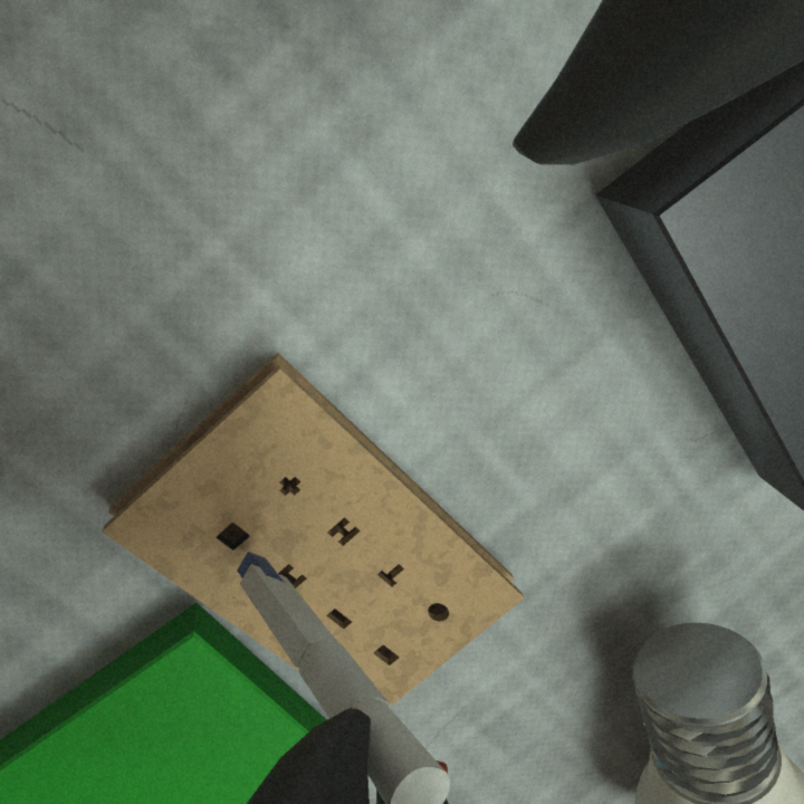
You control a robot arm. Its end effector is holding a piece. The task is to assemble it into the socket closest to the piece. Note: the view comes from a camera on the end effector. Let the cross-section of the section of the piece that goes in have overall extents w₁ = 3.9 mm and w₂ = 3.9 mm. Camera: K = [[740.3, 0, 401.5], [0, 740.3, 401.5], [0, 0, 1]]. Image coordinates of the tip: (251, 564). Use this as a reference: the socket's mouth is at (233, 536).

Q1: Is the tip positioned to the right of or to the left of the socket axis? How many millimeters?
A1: 3 mm right
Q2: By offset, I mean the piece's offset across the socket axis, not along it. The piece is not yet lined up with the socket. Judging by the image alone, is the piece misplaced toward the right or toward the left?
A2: Toward the right
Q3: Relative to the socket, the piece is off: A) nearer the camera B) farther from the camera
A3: B
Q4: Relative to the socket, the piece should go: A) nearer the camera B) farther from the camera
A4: A
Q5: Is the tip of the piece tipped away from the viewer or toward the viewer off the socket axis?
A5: away
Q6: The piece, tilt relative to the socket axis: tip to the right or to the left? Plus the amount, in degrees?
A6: 18 deg left
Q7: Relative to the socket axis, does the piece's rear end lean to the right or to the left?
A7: right
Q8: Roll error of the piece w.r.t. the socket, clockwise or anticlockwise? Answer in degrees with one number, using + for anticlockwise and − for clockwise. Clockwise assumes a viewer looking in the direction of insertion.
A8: 12
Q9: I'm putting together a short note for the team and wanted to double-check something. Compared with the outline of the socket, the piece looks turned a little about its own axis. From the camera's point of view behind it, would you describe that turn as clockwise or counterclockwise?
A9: Counterclockwise
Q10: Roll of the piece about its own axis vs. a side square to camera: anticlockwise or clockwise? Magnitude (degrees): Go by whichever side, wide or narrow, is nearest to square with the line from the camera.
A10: 27 deg anticlockwise
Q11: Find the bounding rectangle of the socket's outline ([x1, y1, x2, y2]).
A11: [215, 522, 250, 550]
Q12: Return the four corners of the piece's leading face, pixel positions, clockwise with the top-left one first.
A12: (247, 550), (266, 557), (254, 577), (236, 570)
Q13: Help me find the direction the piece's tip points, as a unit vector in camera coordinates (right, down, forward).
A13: [-0.49, -0.25, 0.84]
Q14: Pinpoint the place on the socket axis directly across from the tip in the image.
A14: (232, 550)
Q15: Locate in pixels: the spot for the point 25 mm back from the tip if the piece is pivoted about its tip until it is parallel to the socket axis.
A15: (252, 667)
